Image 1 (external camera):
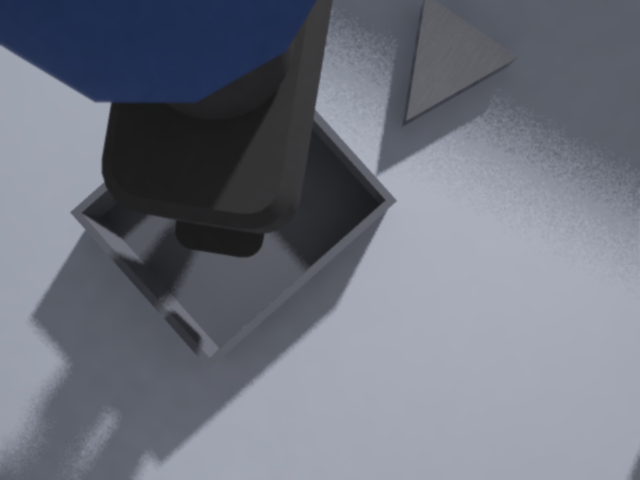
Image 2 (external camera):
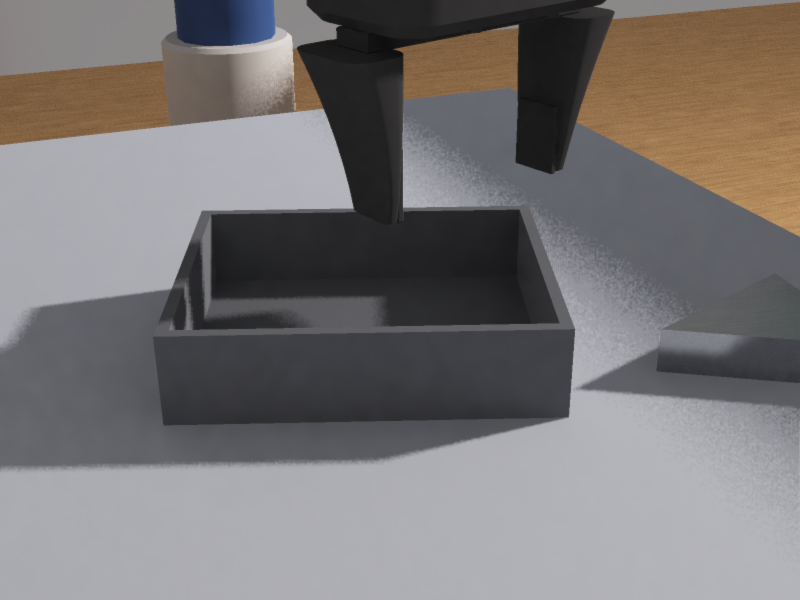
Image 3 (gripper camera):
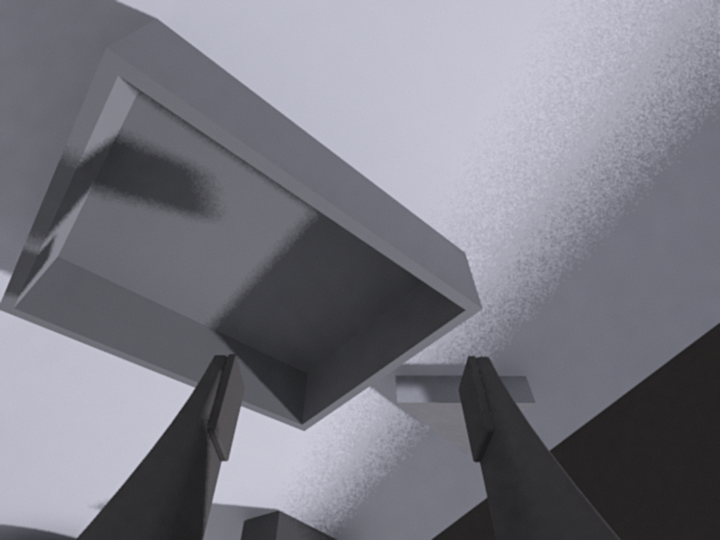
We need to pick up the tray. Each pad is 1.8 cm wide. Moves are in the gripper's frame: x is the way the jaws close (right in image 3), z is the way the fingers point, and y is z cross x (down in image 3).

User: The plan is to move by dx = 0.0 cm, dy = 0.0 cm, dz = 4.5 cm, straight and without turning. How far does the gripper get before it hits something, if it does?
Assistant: About 2.0 cm
